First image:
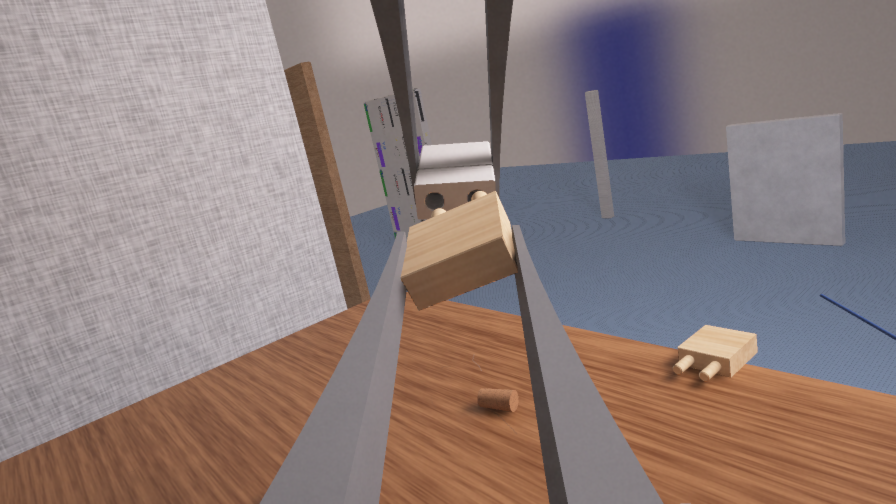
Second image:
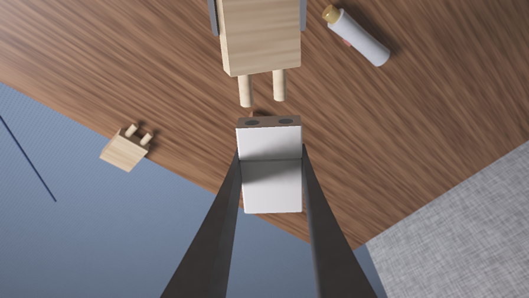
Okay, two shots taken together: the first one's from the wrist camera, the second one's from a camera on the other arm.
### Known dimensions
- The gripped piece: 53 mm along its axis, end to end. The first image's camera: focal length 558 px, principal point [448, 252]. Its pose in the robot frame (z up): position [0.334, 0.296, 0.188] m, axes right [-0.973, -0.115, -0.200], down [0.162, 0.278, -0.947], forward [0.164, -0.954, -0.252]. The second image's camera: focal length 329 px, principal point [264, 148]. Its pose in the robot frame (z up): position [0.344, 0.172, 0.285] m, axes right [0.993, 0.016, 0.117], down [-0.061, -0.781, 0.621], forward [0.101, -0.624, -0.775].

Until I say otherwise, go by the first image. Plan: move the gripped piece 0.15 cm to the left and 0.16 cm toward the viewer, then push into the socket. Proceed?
No. That move goes the wrong way. Swing the gripped piece's tail end 2° away from the viewer, pivoting on its tip. Twist it 21° clockwise, as seen from its tail end. Shift the gripped piece 0.15 cm to the left and 0.16 cm away from the viewer. Then guide it straight in.

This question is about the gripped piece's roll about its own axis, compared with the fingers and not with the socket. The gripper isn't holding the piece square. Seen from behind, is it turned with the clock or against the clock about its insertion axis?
It's turned against the clock.

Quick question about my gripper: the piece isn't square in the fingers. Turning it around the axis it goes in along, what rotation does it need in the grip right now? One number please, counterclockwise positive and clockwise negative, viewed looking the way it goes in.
-21°
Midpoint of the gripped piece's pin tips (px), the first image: [459, 207]
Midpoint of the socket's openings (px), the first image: [455, 200]
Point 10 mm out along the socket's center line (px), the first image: [455, 210]
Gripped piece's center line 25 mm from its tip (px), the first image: [459, 234]
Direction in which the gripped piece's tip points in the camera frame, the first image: [0.02, -0.44, 0.90]
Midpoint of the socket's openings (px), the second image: [268, 121]
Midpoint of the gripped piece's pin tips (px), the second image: [264, 102]
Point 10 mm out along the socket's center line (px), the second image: [267, 101]
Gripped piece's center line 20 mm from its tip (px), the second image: [261, 59]
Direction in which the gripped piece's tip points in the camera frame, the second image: [0.06, 0.88, 0.47]
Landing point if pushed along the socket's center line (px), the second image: [265, 122]
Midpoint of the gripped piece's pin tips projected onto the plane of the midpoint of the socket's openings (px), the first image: [459, 196]

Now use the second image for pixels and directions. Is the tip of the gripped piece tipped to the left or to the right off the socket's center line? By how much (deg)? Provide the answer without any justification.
0°

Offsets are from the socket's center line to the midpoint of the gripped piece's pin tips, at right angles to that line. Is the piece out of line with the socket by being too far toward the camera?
Yes

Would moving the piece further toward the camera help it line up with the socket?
No
